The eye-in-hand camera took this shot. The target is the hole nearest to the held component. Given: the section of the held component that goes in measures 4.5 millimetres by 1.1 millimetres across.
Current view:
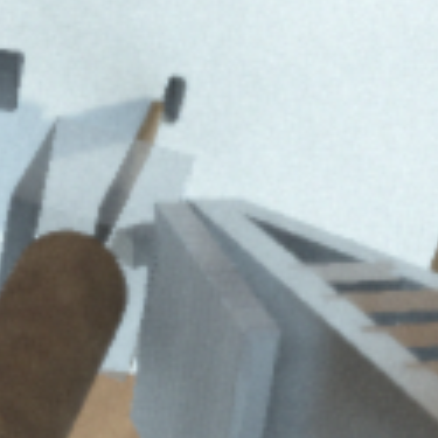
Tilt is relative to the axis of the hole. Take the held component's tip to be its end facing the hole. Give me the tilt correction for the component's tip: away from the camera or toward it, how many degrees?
Toward the camera, 8°
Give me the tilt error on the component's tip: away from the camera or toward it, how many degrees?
Away from the camera, 8°
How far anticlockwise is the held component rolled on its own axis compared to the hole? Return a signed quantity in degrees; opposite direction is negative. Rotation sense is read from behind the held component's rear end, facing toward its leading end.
0
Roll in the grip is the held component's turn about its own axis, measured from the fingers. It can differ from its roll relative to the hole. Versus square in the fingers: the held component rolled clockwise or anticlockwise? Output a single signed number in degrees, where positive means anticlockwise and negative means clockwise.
-2
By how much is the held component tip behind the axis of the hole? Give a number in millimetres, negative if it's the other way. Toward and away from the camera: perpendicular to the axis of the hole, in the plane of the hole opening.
+1.1
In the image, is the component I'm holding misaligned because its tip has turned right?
Yes
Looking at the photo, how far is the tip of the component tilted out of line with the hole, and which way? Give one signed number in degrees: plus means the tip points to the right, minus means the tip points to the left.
15°
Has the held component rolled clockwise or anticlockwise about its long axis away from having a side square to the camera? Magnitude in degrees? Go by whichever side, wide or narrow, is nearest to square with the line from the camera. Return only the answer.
anticlockwise, 12°
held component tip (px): (154, 121)
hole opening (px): (172, 101)
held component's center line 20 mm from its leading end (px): (90, 250)
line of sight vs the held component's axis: 32°
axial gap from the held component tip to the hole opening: 1.1 mm
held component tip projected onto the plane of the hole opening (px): (153, 113)
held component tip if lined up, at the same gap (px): (172, 109)
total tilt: 17°
